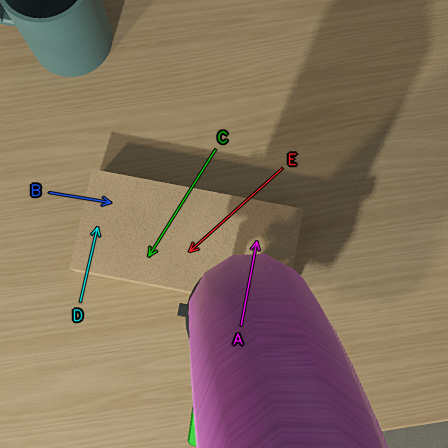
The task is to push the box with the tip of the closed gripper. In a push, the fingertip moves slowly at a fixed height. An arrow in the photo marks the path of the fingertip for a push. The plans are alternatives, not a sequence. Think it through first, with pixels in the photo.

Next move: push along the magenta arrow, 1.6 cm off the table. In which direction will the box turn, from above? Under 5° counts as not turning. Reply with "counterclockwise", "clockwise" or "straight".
Center of mass: (188, 240)
Path: (241, 325) to (256, 241)
Looking along the push, its line passes 5.7 cm right of the center of mass.
Pushing on the right turns it counterclockwise.
Answer: counterclockwise

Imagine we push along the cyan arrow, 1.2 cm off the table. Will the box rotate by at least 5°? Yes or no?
Center of mass: (188, 240)
Path: (80, 301) to (97, 227)
Looking along the push, its line passes 7.8 cm left of the center of mass.
Pushing on the left turns it clockwise.
Answer: Yes
